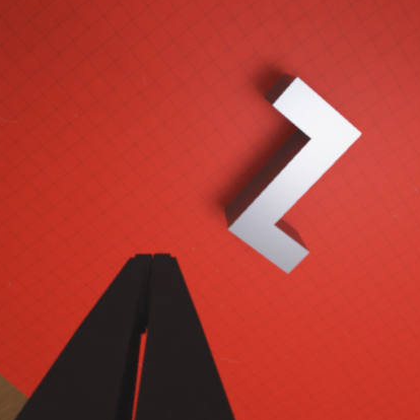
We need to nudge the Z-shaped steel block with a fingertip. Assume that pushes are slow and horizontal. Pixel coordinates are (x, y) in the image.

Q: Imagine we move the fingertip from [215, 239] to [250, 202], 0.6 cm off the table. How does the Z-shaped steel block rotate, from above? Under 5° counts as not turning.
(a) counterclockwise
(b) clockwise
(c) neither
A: c
